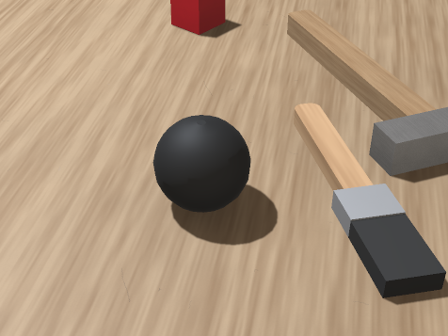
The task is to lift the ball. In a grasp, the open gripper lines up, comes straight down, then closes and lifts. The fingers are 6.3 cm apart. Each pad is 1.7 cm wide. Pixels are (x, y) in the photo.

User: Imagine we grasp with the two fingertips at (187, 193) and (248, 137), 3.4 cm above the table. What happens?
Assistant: It's held firmly, and lifts cleanly.
